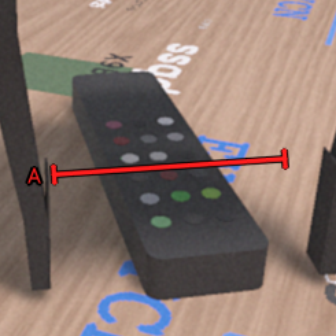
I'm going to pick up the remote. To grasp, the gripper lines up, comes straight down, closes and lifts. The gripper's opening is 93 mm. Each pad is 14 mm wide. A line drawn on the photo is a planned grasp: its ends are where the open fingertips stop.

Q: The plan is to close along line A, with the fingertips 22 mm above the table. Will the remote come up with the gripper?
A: No
